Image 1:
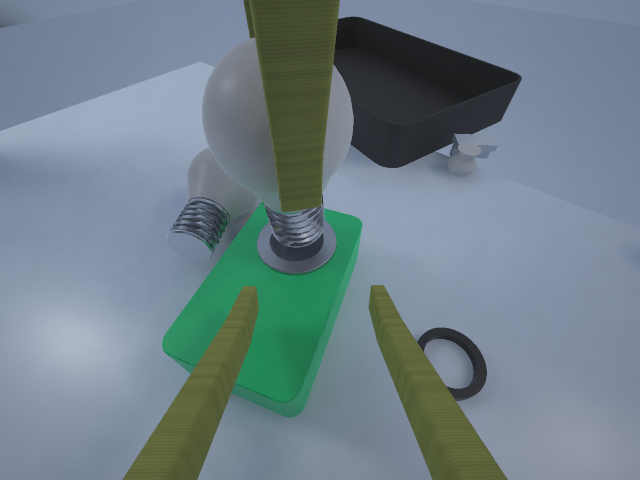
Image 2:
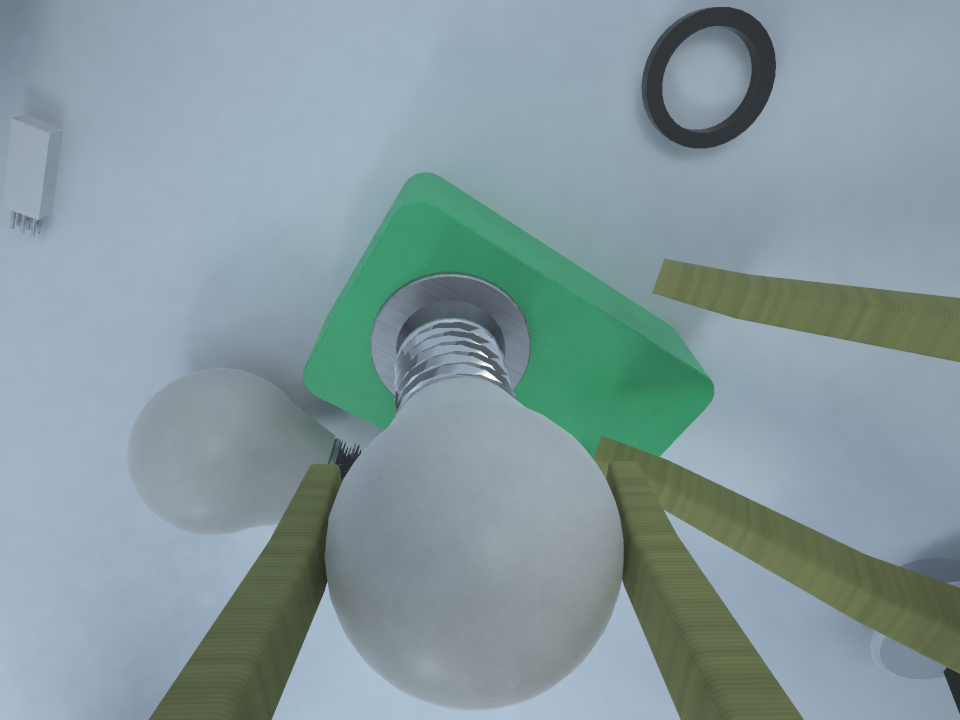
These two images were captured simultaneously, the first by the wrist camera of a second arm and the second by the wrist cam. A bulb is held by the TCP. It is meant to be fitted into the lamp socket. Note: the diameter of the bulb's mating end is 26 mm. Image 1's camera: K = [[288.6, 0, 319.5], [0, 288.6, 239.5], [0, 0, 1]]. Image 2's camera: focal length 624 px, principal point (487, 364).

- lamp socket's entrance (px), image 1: (296, 239)
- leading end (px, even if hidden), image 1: (298, 226)
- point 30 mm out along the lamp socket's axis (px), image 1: (292, 194)
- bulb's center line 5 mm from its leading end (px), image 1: (297, 220)
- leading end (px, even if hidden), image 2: (449, 363)
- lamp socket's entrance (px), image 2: (451, 350)
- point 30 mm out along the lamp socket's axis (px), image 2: (449, 417)
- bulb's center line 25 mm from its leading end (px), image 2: (458, 428)
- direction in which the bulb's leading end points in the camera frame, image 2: [-0.13, -0.53, 0.84]
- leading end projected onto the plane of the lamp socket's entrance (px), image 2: (449, 345)
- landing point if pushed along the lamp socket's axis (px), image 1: (299, 238)

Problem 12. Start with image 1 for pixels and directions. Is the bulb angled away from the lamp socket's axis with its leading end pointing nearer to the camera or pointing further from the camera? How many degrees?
5.3° further

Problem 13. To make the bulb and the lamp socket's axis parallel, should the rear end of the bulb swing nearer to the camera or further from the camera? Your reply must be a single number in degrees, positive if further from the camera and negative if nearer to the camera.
5.3

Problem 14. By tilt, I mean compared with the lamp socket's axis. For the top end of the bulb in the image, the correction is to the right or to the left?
right
